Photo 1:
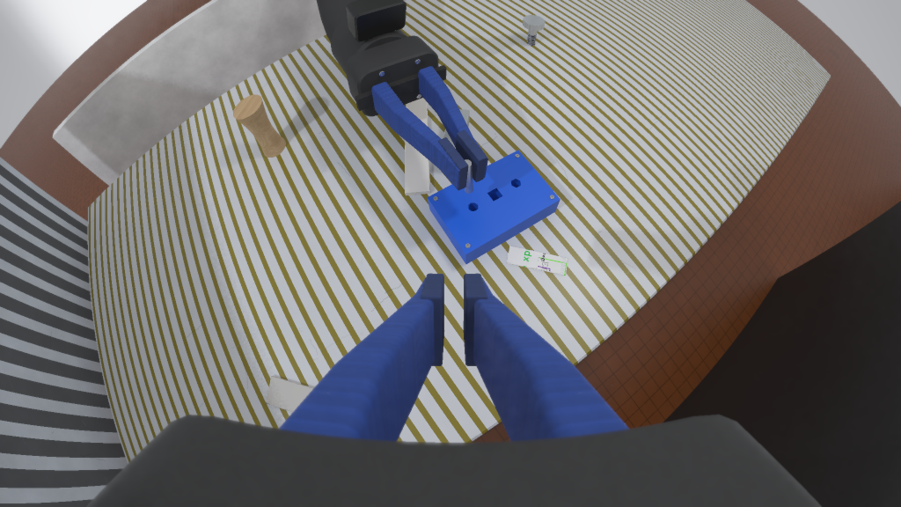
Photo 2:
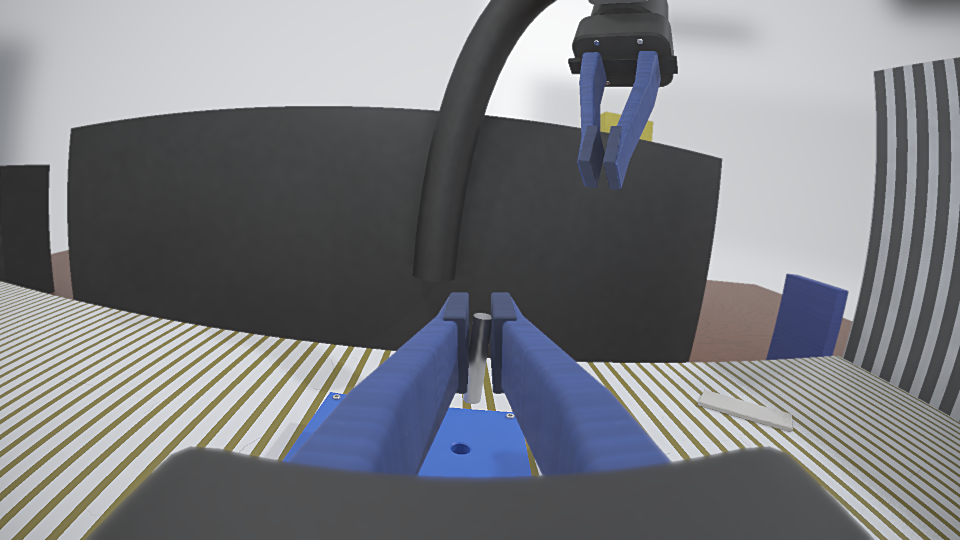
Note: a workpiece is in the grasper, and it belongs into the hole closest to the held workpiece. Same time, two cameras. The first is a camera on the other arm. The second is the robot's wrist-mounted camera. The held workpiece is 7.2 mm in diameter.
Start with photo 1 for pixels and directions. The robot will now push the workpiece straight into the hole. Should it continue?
Not yet. Tilt the workpiece's back end 2 degrees right, pivoting on its bottom. Move the workpiece 3 mm right and 1 mm toward the camera. Then push it straight in.
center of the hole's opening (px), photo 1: (473, 206)
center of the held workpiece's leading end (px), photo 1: (469, 189)
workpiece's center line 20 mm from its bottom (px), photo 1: (467, 175)
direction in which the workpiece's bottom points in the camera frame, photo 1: [0.08, 0.38, 0.92]
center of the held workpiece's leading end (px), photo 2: (471, 399)
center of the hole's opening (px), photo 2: (460, 448)
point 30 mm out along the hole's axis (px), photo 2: (466, 388)
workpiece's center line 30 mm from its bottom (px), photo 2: (481, 330)
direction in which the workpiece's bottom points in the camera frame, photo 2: [-0.13, 0.97, 0.21]
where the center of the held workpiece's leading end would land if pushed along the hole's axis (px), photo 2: (466, 451)
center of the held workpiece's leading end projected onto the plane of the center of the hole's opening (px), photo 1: (469, 205)
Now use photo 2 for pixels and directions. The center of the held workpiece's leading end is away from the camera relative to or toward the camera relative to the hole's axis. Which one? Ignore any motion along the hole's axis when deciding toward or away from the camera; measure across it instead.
toward
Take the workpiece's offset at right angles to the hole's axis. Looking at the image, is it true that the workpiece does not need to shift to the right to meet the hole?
Yes
